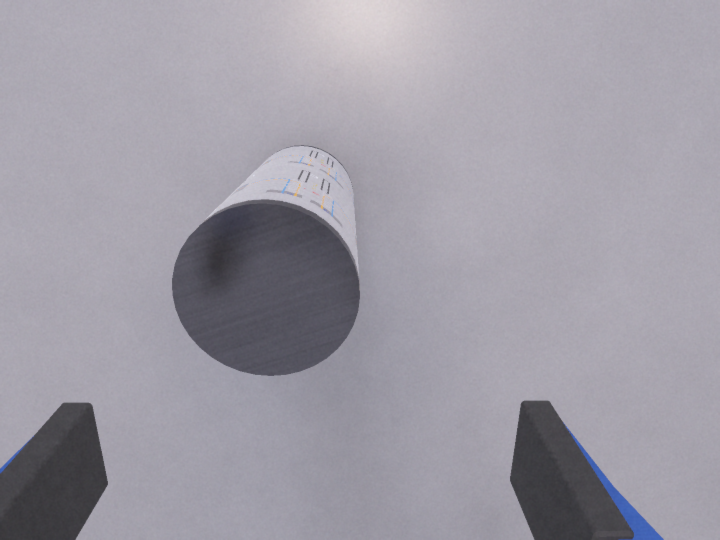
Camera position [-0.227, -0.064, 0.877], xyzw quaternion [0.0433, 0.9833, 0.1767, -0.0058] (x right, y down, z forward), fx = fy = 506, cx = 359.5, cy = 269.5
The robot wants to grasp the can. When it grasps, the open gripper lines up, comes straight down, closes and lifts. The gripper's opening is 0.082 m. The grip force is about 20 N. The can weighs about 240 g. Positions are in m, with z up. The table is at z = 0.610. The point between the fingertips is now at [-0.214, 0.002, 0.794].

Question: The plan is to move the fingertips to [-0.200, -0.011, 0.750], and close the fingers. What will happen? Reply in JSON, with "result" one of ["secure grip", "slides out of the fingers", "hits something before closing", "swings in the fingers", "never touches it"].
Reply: {"result": "never touches it"}

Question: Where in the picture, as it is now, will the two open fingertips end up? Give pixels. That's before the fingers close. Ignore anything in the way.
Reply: [110, 298] and [414, 299]

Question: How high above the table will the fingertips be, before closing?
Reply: 0.140 m

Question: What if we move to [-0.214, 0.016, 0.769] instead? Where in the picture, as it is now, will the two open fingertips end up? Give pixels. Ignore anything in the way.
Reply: [160, 422] and [482, 420]

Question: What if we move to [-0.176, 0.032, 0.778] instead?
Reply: [11, 512] and [343, 509]

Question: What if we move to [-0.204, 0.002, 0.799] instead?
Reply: [36, 466] and [470, 462]

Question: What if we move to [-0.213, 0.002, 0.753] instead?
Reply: [165, 343] and [463, 343]

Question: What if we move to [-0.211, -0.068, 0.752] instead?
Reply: [89, 68] and [450, 73]

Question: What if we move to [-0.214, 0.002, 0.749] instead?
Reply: [174, 336] and [464, 336]
